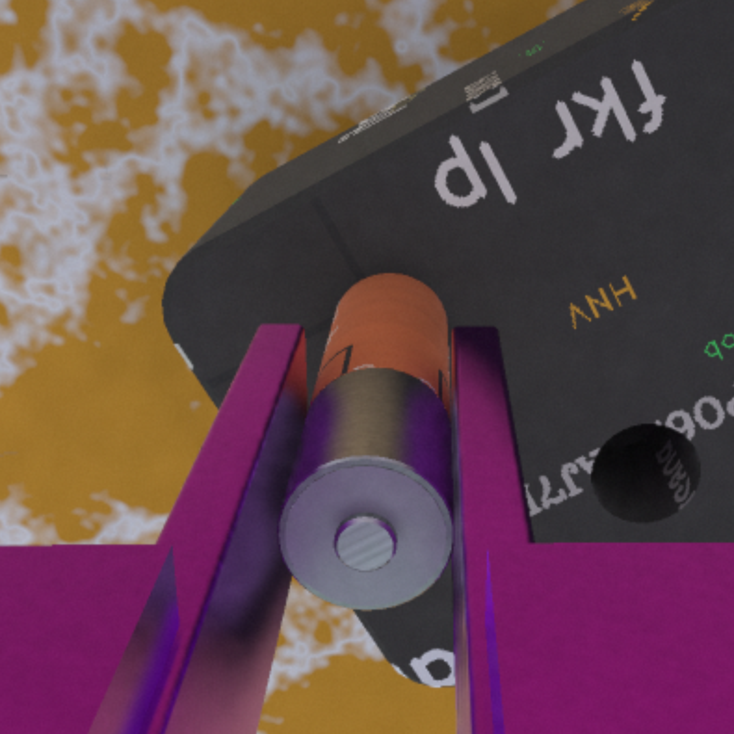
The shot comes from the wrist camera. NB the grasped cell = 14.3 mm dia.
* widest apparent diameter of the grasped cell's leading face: 114 px
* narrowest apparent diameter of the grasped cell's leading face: 106 px

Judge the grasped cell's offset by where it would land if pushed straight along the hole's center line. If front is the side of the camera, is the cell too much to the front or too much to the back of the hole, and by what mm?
Too much to the front, 28 mm.

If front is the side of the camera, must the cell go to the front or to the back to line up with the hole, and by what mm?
To the back, 28 mm.
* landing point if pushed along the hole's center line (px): (391, 323)
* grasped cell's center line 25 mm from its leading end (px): (381, 408)
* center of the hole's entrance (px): (645, 474)

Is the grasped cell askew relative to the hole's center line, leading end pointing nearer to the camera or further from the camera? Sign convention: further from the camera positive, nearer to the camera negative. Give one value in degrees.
-1

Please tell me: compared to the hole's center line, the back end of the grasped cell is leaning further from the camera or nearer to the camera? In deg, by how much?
1° further
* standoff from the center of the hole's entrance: 1 mm
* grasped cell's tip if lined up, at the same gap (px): (647, 478)
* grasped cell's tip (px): (390, 326)
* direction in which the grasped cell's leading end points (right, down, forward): [-0.05, -0.34, 0.94]
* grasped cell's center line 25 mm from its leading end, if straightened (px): (378, 404)
